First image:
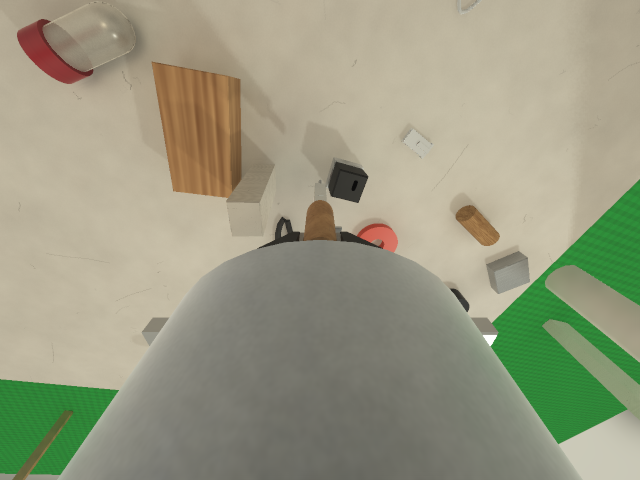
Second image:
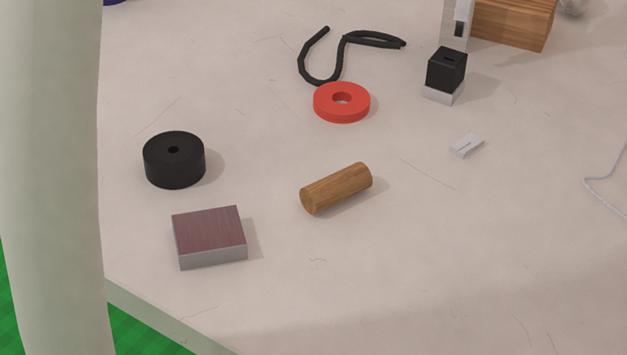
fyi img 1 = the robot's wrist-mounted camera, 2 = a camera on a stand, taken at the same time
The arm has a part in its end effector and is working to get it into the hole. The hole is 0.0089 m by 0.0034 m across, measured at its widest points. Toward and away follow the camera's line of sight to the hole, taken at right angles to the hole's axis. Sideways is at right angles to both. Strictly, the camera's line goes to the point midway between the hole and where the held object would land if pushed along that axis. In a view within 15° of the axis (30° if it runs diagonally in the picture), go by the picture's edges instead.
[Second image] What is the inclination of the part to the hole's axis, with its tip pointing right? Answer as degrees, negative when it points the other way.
-1
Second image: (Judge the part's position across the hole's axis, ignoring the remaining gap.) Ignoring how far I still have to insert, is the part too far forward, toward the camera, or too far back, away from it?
It's too far back.
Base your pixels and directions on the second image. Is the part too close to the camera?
No.
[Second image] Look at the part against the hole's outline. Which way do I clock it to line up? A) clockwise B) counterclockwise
A
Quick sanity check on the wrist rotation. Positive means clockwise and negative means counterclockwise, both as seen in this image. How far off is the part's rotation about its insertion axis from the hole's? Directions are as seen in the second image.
-13°
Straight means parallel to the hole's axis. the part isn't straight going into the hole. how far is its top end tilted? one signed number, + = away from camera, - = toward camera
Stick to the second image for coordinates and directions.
+4°
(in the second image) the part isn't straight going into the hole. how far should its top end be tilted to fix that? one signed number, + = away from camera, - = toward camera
-4°
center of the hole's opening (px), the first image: (354, 185)
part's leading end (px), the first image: (319, 184)
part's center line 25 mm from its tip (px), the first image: (319, 195)
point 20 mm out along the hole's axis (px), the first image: (359, 194)
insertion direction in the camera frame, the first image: [-0.06, -0.52, 0.85]
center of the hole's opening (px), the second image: (449, 59)
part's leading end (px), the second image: (458, 36)
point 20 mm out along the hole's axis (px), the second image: (452, 37)
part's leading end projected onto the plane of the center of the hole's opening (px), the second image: (457, 40)
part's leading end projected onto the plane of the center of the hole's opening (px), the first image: (319, 182)
